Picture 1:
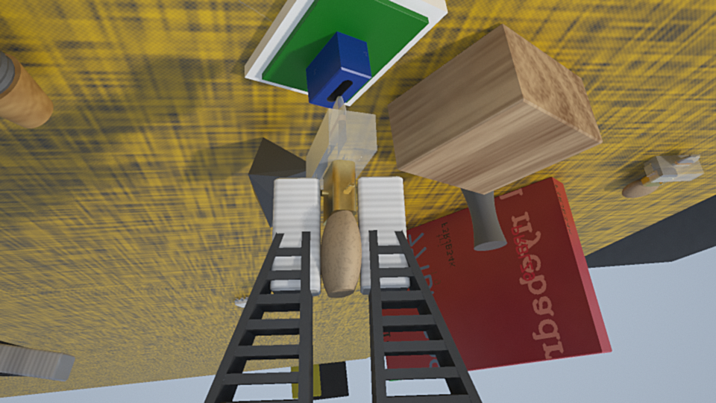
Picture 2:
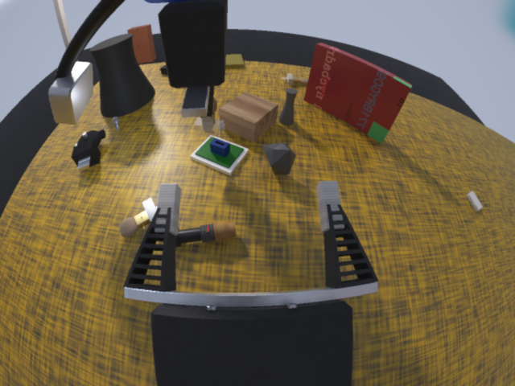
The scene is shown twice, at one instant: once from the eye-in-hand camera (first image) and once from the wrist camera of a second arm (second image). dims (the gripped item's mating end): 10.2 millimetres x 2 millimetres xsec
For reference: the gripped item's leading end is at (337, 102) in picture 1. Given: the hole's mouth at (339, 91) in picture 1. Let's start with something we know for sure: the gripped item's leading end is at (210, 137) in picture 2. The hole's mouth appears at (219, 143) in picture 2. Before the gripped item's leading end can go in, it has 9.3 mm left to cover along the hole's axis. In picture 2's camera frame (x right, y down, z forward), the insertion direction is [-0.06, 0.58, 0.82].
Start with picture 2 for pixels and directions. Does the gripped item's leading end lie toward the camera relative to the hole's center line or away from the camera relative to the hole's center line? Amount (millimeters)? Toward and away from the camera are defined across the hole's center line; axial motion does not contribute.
0.5 mm toward
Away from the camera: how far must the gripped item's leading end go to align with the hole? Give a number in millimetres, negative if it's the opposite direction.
0.5
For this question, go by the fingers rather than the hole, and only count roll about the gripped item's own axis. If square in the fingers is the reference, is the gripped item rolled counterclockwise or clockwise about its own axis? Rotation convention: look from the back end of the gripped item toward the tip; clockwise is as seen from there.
clockwise
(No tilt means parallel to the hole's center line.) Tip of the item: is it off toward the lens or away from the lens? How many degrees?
Away from the lens, 5°
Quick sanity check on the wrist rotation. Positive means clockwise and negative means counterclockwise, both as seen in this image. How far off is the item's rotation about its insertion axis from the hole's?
-17°
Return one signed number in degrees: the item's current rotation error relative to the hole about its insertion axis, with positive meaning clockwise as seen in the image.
-17
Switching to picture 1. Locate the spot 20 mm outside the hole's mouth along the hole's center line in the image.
(346, 153)
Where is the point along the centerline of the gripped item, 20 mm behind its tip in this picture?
(338, 171)
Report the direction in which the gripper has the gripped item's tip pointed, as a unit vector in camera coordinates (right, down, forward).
[-0.03, -0.93, 0.36]
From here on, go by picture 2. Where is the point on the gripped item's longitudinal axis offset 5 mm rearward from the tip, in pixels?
(209, 133)
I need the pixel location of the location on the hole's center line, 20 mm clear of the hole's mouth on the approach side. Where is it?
(218, 127)
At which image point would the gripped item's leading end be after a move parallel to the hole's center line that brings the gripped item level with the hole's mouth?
(211, 144)
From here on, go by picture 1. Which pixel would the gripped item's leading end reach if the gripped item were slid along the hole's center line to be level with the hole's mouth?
(334, 72)
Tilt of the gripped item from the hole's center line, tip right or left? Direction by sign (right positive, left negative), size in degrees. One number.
5
